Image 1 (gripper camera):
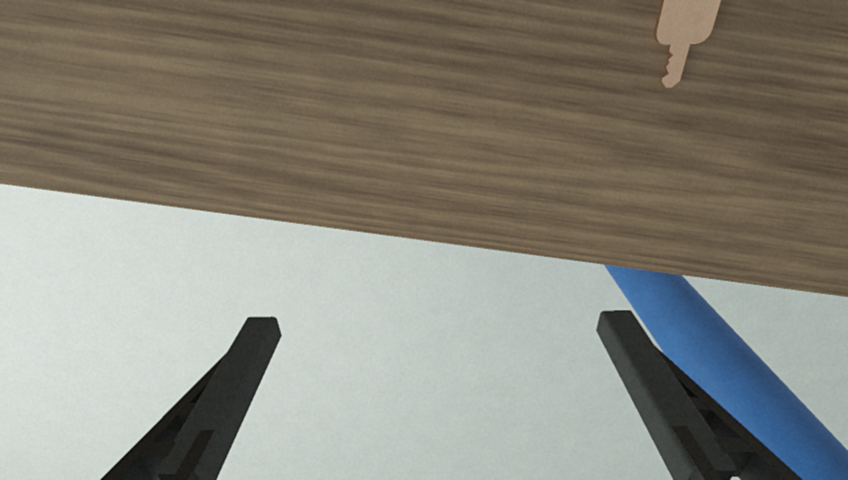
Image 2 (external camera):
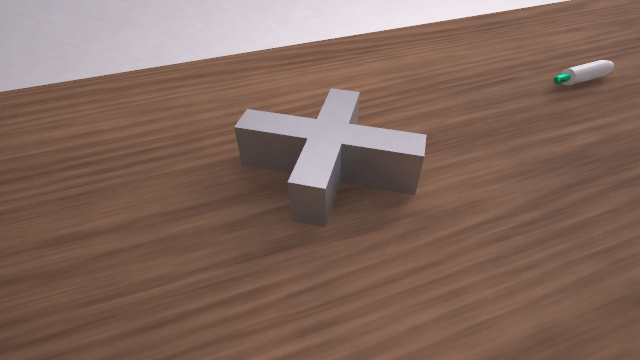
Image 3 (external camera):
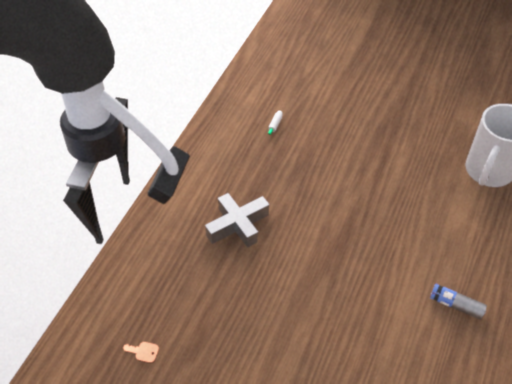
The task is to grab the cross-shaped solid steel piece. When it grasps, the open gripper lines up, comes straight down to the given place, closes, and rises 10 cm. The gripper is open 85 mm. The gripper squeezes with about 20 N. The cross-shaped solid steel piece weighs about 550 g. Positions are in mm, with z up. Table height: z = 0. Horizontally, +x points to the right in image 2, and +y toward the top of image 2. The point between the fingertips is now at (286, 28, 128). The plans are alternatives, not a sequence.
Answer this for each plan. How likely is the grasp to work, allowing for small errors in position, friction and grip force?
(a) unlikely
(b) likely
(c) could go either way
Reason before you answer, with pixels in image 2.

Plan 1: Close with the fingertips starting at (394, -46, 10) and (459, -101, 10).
Open fingertips: (238, 172) and (378, 264)
Their height above the table: 10 mm
Way in: clear.
The fingers overlap it by 16 mm from their tips.
They meet a corner or a slope.
That's too steep for friction to hold.
Answer: a

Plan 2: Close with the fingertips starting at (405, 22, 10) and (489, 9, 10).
Open fingertips: (272, 99) and (408, 109)
Their height above the table: 10 mm
Way in: clear.
Between the pads: nothing. They close 6 mm to the side of it.
Answer: a
